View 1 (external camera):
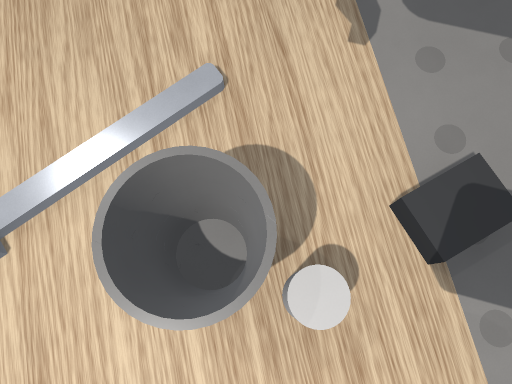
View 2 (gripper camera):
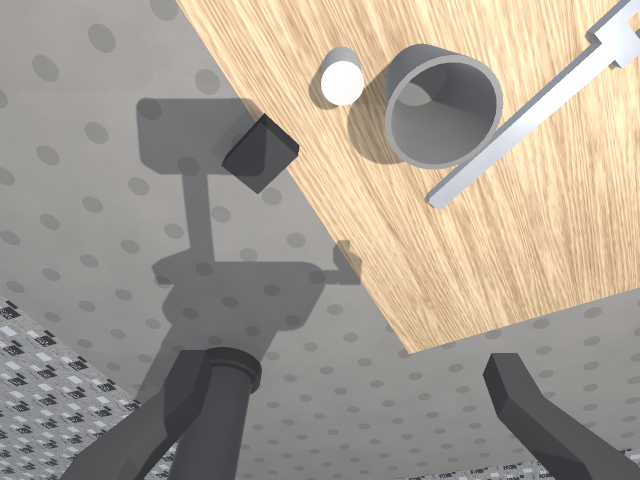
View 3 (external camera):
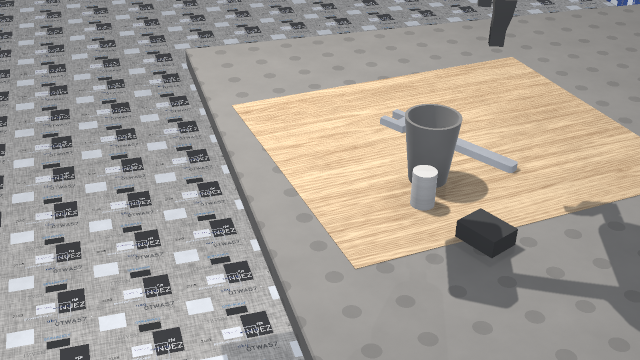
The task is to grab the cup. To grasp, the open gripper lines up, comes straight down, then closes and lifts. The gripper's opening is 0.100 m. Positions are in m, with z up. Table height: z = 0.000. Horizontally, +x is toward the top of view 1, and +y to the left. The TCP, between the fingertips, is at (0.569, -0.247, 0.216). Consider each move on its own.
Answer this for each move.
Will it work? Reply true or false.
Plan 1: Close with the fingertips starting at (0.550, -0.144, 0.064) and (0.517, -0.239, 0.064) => true
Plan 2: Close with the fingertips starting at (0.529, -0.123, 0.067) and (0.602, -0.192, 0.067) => false
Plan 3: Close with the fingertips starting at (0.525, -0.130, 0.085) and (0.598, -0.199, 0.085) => false
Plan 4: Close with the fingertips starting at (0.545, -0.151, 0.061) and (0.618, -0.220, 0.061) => false
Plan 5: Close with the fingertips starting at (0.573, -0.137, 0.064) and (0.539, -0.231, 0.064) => true
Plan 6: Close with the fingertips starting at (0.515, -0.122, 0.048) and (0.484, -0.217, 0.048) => false
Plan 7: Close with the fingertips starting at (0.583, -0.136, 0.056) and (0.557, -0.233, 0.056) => false
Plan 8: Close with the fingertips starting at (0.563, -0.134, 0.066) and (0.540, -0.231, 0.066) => true
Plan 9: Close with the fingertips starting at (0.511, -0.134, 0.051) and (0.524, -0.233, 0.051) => false
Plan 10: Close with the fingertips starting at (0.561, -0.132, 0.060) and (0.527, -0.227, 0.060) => true
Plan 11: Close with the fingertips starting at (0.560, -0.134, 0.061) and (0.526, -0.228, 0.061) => true
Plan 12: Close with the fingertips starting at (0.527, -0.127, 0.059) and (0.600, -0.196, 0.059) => false
